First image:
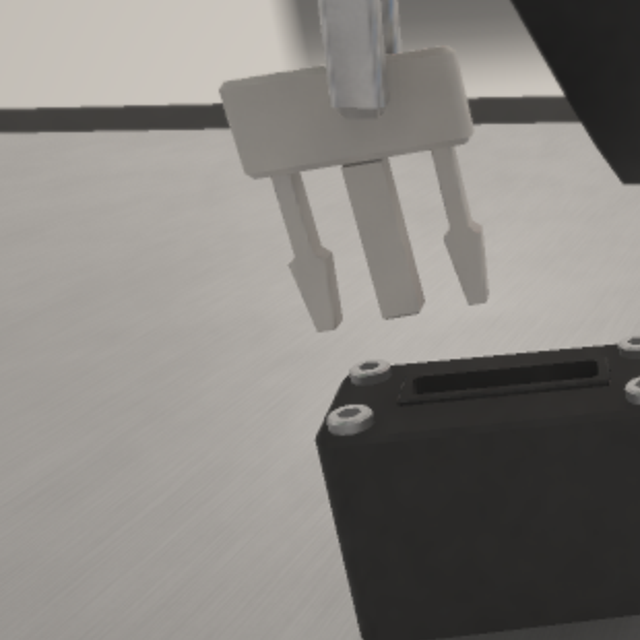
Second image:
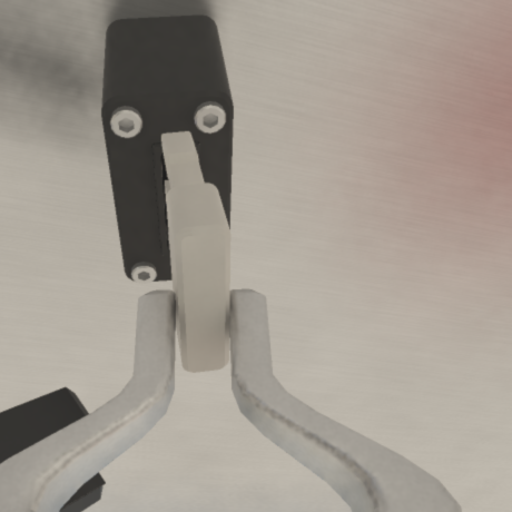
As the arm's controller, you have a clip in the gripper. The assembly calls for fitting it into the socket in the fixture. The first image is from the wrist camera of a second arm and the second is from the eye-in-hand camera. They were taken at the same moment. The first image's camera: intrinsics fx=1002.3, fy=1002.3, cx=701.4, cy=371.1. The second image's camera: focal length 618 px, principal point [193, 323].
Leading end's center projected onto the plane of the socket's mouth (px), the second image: [176, 155]
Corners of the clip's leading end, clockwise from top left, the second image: [161, 133], [190, 131], [194, 238], [168, 241]
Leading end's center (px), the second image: [179, 190]
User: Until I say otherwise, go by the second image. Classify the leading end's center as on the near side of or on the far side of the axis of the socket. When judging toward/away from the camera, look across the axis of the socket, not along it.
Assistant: Near side
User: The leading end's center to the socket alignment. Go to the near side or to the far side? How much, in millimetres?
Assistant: 14.5 mm to the far side
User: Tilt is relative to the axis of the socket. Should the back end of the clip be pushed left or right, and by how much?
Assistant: Left, 4°
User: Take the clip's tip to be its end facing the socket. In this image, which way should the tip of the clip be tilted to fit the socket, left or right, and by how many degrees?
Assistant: Right, 4 degrees
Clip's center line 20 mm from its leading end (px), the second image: [190, 244]
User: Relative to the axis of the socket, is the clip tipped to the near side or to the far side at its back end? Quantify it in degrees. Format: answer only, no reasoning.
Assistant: 5 deg to the near side
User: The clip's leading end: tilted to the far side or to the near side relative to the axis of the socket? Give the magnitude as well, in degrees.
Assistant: 5 deg to the far side
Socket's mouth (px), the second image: [178, 205]
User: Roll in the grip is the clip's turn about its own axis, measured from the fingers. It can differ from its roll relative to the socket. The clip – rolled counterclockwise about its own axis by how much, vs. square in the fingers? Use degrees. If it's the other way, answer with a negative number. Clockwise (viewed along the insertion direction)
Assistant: 1
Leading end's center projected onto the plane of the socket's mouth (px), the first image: [418, 385]
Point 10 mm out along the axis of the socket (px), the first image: [498, 321]
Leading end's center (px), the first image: [405, 312]
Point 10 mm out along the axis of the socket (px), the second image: [181, 231]
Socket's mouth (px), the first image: [505, 376]
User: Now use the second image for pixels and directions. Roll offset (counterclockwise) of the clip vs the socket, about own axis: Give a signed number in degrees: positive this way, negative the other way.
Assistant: 0
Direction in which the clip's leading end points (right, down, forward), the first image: [0.15, 0.92, 0.35]
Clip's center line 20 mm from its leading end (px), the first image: [372, 190]
